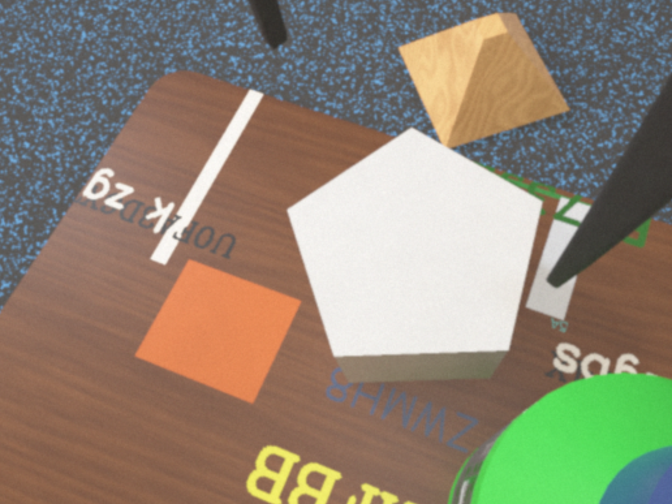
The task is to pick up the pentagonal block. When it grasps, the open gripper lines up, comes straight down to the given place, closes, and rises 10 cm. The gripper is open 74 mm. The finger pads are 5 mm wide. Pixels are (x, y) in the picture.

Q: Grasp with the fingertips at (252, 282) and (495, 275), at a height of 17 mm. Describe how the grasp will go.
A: A finger hits the pentagonal block on the way in.
